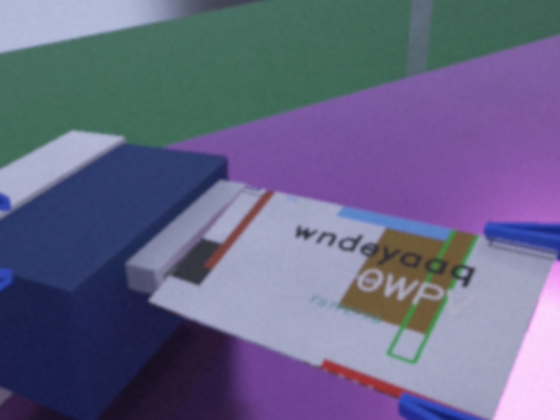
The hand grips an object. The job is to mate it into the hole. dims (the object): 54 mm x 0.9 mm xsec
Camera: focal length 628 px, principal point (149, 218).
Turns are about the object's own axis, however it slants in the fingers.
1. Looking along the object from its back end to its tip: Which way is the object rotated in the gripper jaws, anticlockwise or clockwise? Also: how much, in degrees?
0°
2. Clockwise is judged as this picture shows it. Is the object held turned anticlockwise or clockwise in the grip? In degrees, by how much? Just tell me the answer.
0°
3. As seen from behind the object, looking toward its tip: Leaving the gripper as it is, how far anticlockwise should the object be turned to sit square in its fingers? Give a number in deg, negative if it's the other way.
0
